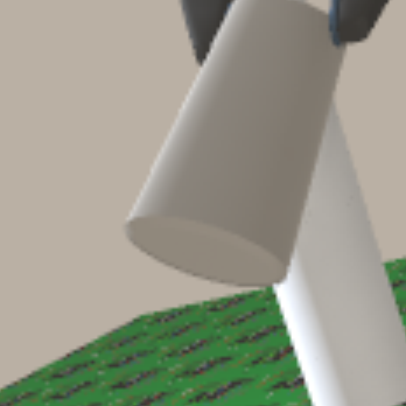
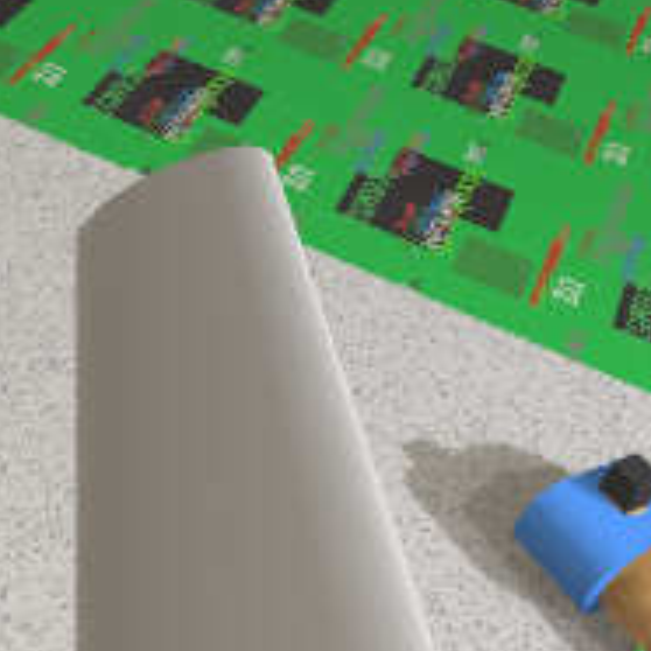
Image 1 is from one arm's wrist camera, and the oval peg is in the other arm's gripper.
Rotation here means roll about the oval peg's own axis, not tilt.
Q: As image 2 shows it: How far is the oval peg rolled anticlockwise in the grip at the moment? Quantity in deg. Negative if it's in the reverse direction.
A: 28
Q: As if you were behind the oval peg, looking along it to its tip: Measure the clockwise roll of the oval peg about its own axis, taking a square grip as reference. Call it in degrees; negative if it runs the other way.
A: -28
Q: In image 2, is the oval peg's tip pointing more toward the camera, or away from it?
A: Away
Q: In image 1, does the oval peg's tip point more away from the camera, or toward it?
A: Toward
